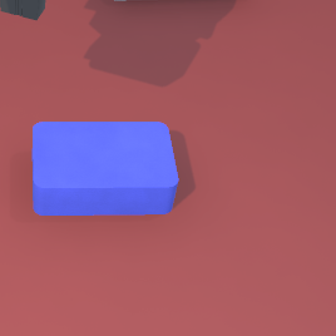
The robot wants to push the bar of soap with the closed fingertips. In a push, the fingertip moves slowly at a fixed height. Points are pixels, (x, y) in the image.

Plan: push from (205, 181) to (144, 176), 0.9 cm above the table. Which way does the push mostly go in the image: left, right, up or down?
left

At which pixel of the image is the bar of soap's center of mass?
(102, 167)

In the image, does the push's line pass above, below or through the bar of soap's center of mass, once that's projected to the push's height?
Through it

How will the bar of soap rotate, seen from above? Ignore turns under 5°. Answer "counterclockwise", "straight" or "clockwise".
straight
